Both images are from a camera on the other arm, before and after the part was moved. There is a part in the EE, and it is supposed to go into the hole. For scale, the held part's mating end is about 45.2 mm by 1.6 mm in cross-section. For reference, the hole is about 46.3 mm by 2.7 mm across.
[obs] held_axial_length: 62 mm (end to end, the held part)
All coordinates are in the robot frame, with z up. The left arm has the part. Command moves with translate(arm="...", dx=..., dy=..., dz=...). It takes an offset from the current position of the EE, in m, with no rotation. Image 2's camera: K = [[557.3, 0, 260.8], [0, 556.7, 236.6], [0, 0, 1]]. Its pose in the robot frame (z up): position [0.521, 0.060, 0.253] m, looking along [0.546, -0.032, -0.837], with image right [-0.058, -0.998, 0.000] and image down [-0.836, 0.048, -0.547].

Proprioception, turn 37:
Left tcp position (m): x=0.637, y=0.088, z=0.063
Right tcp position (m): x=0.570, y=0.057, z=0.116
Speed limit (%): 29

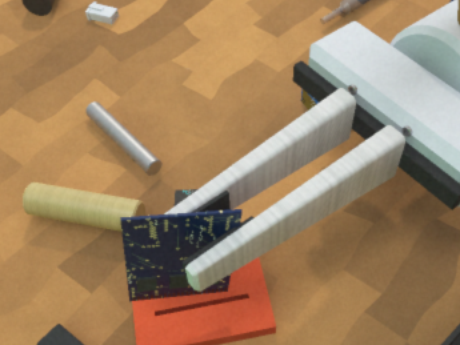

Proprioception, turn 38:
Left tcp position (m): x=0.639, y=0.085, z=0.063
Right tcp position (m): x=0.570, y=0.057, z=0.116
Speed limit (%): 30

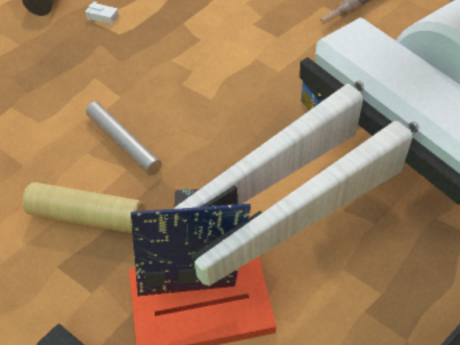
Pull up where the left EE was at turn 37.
x=0.637, y=0.088, z=0.063

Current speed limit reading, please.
30%

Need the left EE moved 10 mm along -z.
translate(arm="left", dx=0.000, dy=0.000, dz=-0.010)

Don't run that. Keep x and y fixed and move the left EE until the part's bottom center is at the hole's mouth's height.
translate(arm="left", dx=0.000, dy=0.000, dz=-0.014)
